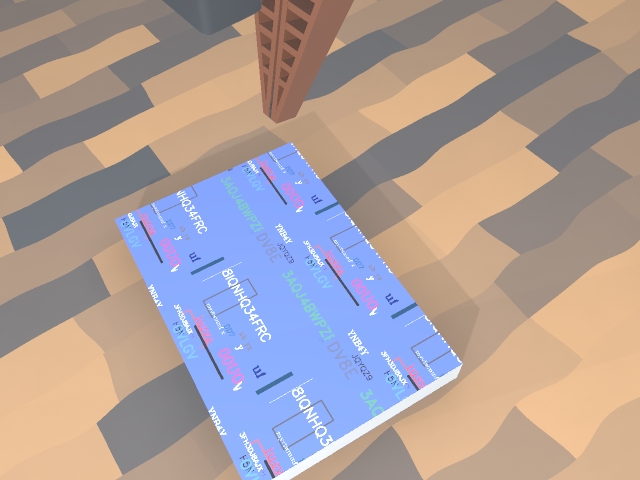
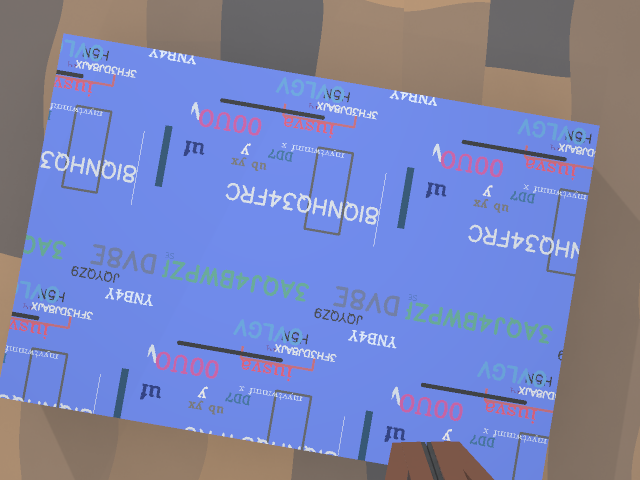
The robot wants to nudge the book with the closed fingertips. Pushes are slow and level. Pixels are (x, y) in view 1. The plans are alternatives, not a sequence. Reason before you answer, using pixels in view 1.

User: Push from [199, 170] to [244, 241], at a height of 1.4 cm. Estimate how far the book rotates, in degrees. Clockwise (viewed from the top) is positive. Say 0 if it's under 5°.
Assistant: Center of mass: [275, 294]
Looking along the push, its line passes 0.1 cm left of the center of mass.
That leaves almost no lever to turn it.
Answer: 0

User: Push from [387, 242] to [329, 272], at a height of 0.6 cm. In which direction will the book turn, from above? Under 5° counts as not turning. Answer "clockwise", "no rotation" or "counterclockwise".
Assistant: Center of mass: [275, 294]
Looking along the push, its line passes 0.1 cm left of the center of mass.
That leaves almost no lever to turn it.
Answer: no rotation

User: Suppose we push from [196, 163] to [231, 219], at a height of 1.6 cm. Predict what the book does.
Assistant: Center of mass: [275, 294]
Looking along the push, its line passes 0.1 cm left of the center of mass.
That leaves almost no lever to turn it.
Answer: It slides along with almost no turn.
